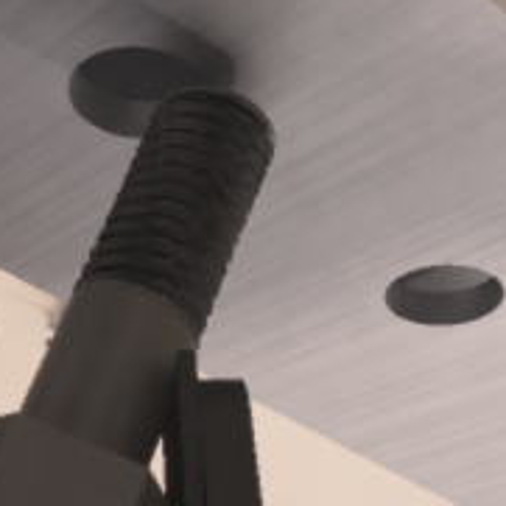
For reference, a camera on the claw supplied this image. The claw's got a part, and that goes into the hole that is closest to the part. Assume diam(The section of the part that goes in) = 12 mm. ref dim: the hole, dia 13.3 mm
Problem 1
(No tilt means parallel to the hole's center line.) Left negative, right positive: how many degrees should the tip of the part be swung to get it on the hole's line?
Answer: -16°

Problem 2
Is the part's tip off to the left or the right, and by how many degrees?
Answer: The right, 16°

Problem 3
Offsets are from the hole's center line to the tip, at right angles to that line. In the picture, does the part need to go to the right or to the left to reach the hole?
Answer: It needs to go to the left.

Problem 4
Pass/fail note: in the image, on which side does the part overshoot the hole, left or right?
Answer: Right
